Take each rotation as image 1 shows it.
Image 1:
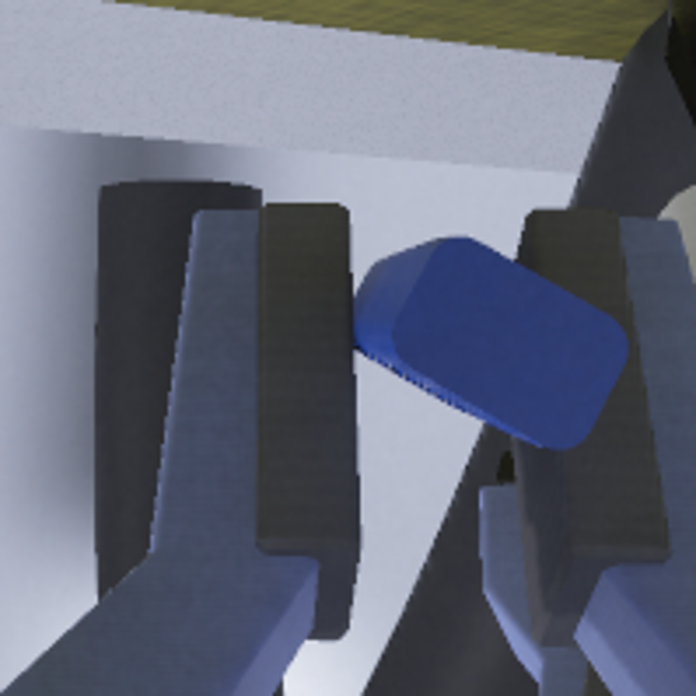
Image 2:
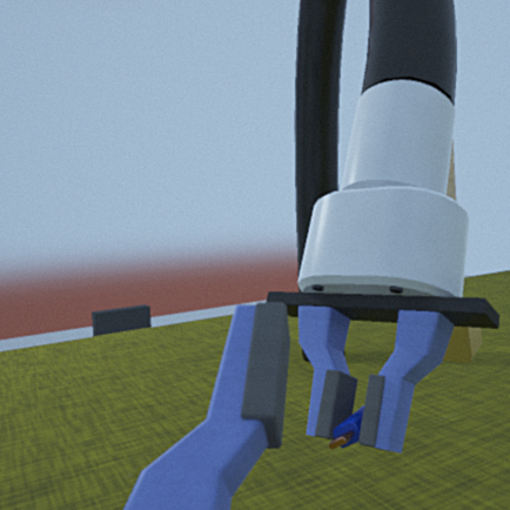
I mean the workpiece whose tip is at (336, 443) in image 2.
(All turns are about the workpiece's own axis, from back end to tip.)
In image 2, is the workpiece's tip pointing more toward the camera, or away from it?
toward
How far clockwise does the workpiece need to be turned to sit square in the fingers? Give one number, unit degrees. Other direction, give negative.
-29.0
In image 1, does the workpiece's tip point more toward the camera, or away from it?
away
